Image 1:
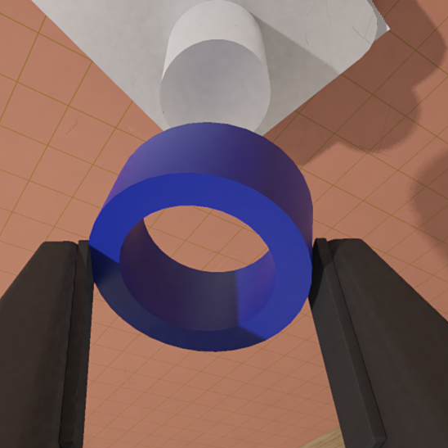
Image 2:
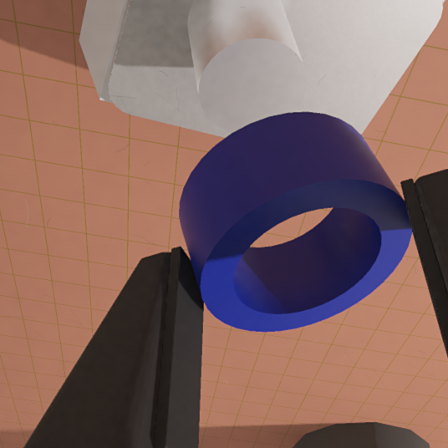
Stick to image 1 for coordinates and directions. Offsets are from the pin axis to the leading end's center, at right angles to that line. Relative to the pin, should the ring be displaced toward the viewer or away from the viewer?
Toward the viewer
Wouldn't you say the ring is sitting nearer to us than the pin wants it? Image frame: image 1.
No
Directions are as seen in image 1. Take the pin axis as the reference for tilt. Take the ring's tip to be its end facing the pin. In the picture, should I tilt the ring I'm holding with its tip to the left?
Yes
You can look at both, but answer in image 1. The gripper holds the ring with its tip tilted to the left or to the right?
The tip is tilted to the right.
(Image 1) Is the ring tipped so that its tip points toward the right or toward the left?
Its tip points toward the right.
